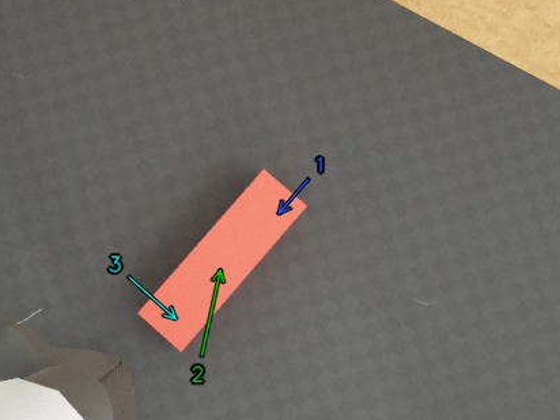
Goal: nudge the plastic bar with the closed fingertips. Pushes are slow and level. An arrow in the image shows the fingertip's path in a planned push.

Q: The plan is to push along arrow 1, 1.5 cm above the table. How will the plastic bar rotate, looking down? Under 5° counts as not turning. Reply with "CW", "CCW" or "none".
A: none
